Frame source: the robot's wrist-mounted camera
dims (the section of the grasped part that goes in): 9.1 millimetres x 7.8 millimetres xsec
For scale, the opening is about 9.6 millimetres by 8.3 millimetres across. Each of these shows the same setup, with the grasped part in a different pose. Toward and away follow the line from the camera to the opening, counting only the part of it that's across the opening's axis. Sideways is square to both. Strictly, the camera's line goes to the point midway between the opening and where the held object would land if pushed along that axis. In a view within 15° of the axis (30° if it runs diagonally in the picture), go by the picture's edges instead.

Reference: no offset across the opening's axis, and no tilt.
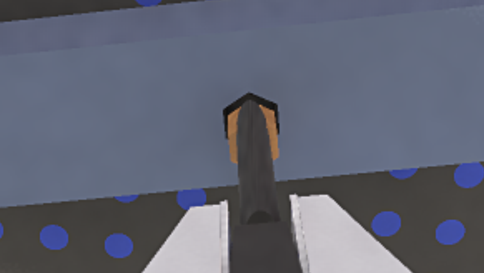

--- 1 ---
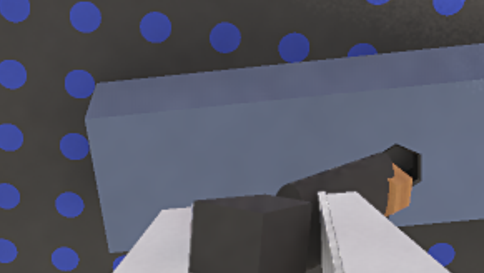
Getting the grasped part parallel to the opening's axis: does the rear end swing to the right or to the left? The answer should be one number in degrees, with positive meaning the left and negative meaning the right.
-20

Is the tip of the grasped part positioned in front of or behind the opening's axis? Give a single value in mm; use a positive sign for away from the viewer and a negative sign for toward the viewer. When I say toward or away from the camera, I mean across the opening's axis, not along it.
-5

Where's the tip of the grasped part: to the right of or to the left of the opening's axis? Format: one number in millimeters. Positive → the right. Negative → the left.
-2

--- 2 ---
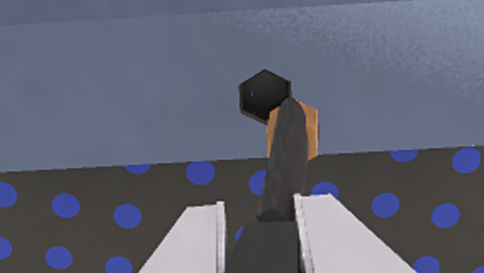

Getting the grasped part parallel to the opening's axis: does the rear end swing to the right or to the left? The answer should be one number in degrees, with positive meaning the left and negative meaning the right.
-8

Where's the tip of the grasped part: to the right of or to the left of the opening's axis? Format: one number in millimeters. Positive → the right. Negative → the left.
+4

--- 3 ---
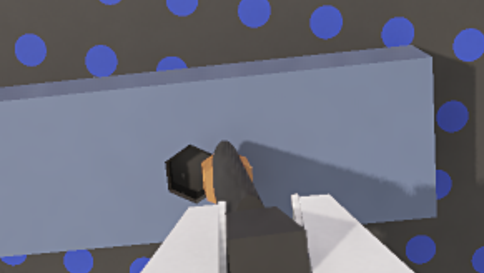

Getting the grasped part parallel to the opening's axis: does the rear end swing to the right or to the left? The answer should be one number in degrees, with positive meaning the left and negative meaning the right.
+6

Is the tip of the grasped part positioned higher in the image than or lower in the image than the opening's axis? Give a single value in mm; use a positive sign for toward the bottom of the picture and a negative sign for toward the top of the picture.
-1

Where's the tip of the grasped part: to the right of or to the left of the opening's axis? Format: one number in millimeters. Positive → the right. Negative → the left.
+6

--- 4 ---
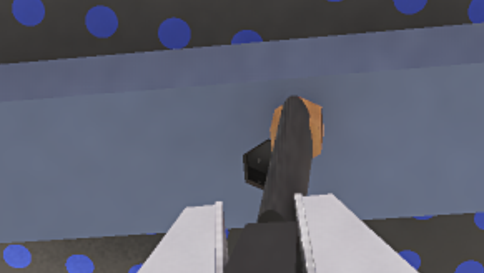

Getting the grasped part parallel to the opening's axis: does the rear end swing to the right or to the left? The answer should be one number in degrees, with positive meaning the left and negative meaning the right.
-6

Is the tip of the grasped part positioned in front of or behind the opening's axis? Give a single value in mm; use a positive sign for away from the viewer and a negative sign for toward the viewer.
-9

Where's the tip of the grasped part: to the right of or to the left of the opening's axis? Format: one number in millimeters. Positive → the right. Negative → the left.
+5

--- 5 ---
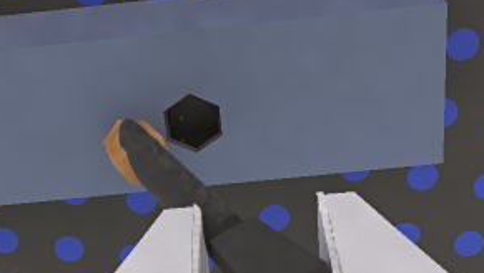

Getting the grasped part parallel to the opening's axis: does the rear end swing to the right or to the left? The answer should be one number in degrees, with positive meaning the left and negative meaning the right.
+25

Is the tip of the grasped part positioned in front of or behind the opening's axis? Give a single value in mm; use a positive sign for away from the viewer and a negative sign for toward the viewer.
+4

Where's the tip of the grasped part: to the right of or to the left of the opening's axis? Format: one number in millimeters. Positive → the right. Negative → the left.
-11

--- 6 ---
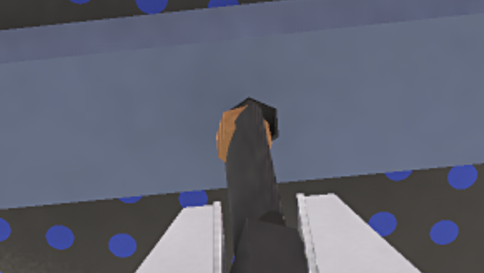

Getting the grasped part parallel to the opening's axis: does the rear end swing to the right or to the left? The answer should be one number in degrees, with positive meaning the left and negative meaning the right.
+2

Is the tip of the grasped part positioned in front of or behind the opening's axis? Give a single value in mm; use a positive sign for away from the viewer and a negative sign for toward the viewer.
-2

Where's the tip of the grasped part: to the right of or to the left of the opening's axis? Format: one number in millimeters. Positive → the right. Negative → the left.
-2

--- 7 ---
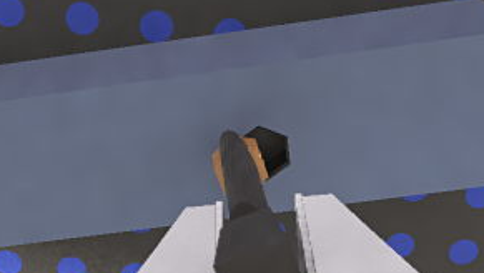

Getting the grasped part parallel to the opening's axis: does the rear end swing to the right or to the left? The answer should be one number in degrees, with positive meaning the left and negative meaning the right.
+3

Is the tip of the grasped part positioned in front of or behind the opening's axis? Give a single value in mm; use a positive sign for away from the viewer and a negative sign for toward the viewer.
0

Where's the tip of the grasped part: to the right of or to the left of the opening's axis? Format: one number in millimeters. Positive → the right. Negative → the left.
-4
